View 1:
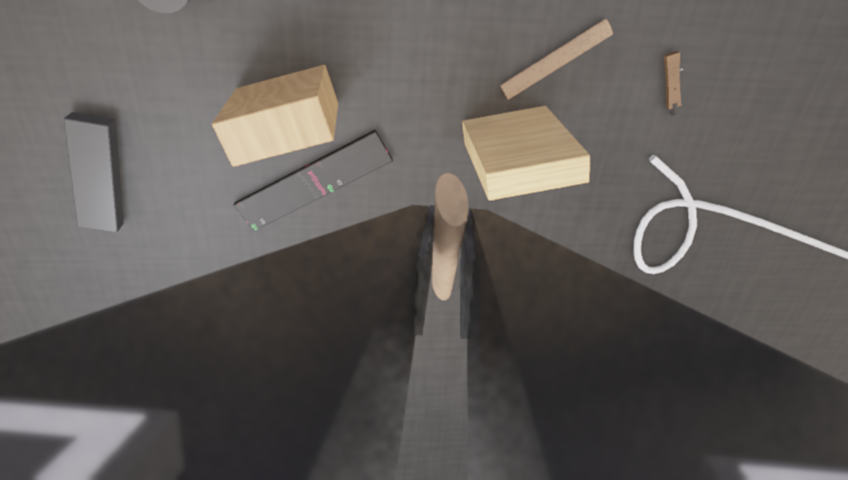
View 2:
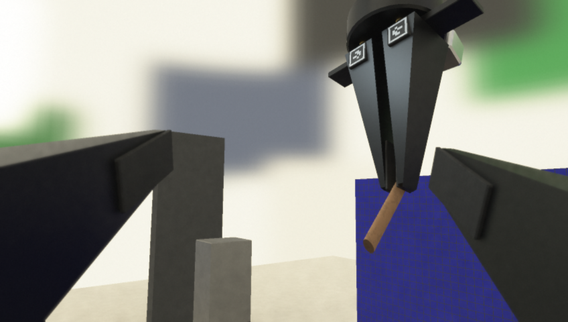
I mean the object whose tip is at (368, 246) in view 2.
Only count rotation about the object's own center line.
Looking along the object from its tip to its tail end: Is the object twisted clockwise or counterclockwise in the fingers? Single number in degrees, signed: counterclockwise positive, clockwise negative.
-15.0
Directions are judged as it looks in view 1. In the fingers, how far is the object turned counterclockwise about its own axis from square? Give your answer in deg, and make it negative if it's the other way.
15.0
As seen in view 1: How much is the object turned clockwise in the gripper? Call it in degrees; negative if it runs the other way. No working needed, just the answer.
-15.0
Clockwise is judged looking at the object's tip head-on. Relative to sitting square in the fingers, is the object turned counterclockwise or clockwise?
clockwise
